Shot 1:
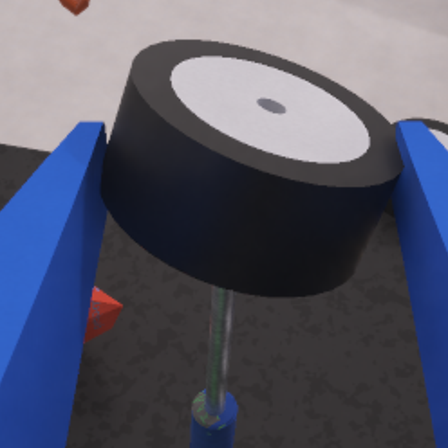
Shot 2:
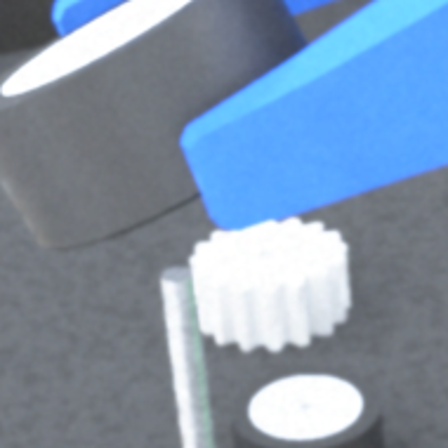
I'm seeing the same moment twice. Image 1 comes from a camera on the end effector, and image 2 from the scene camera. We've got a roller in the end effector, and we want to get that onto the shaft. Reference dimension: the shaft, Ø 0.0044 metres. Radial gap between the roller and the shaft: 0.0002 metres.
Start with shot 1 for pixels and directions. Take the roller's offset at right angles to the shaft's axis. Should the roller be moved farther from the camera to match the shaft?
Yes
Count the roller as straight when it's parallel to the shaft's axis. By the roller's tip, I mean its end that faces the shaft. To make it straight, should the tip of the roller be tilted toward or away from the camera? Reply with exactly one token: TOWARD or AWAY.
AWAY
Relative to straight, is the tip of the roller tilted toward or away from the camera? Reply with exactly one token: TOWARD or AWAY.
TOWARD
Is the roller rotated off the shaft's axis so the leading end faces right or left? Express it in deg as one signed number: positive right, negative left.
-14
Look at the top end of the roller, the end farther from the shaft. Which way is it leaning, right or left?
Right
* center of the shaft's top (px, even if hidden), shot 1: x=227, y=259
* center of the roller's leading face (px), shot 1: x=230, y=212
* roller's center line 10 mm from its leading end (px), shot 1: x=250, y=160
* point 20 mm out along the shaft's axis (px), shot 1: x=233, y=184
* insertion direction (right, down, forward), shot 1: [-0.07, 0.69, 0.72]
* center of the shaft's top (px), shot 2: x=177, y=274
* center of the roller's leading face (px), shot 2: x=183, y=160
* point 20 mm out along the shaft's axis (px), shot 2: x=160, y=138
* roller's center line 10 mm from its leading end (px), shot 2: x=146, y=95
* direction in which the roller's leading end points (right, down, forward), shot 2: [0.47, 0.85, 0.25]
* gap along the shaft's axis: 16.2 mm
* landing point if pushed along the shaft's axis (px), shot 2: x=197, y=269
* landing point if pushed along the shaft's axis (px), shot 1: x=225, y=273
